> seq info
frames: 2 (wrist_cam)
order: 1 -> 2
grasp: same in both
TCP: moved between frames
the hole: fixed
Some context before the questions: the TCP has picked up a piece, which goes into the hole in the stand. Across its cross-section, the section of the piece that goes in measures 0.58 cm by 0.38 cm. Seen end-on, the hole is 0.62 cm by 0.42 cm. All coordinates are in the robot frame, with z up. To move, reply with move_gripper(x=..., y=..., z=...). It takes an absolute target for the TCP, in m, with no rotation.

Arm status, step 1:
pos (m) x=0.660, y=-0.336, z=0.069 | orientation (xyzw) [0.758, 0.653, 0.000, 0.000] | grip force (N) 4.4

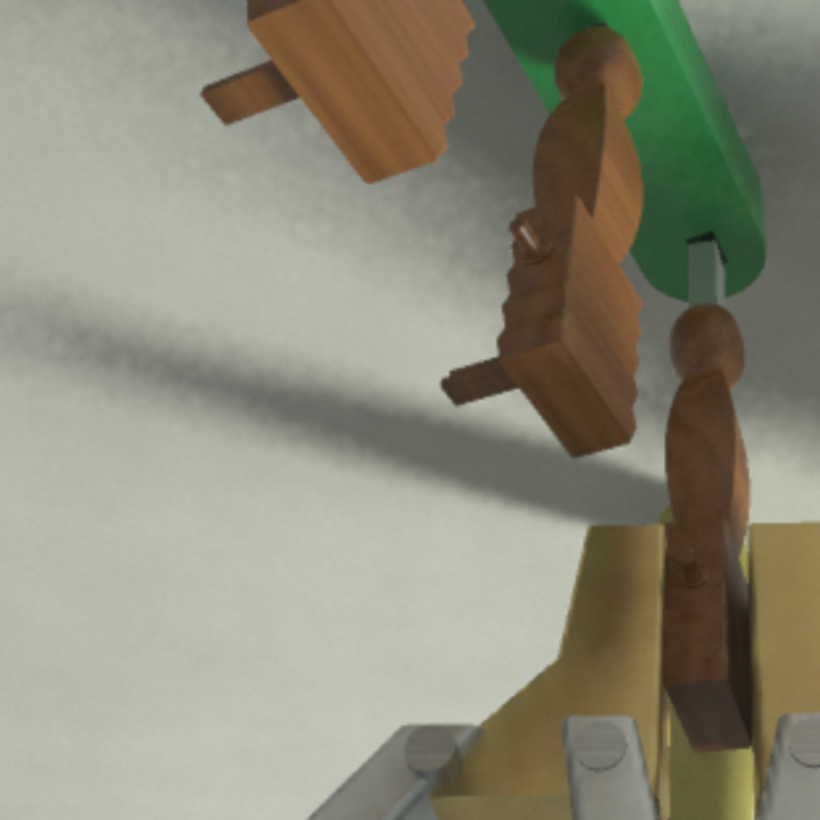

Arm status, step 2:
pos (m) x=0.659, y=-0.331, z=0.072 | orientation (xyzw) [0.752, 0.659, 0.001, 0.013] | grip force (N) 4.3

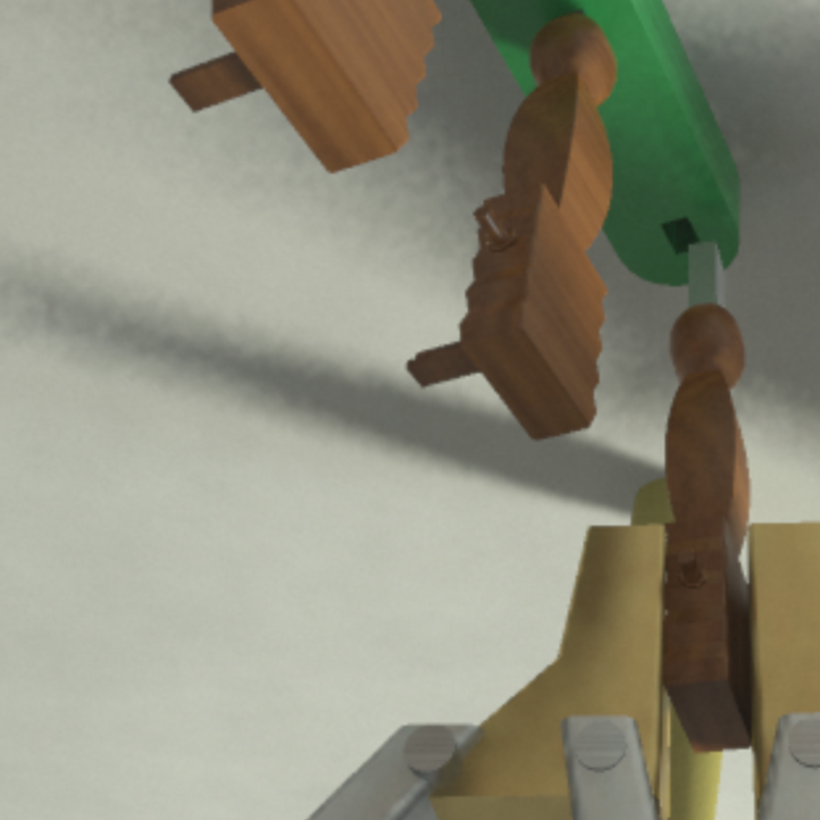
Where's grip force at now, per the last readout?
4.3 N
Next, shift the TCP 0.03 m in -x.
move_gripper(x=0.629, y=-0.331, z=0.072)
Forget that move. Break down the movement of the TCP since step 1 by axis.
x=-0.001, y=0.005, z=0.003
